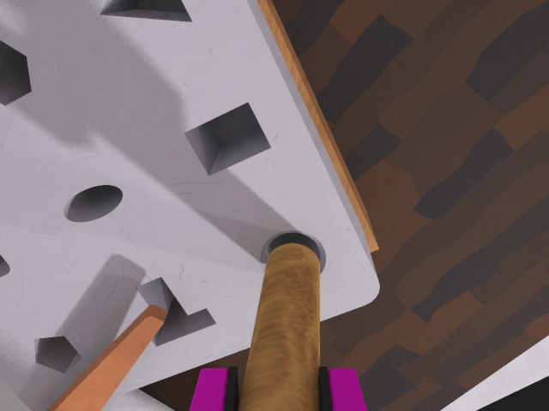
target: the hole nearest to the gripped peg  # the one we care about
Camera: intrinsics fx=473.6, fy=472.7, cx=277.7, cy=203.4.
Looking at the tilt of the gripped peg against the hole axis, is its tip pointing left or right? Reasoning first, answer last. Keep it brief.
Tip at (293, 266)
50 mm back along its center line: (283, 367)
If it were straight, that would be at (294, 367)
The difference has a component of 10.7 px left
At about 3.73 px/mm, that's 10.7 / 3.73 = 2.9 mm
Its tail end leans asin(2.9 / 50) = 3° that way, so its tip points right
Final answer: Right
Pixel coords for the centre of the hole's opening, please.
(292, 259)
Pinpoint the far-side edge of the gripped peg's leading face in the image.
(293, 288)
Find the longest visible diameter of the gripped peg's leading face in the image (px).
54
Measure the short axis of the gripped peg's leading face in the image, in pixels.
45
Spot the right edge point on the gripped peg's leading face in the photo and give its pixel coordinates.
(319, 267)
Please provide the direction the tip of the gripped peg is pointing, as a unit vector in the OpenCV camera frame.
[0.08, -0.42, 0.90]
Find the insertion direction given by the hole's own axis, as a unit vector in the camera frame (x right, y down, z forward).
[0.02, -0.42, 0.91]
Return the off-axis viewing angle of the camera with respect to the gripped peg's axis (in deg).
33
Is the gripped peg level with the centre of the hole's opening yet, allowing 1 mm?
No
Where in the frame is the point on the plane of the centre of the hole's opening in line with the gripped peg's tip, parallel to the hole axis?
(293, 259)
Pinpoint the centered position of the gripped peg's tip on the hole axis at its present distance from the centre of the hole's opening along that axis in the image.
(293, 266)
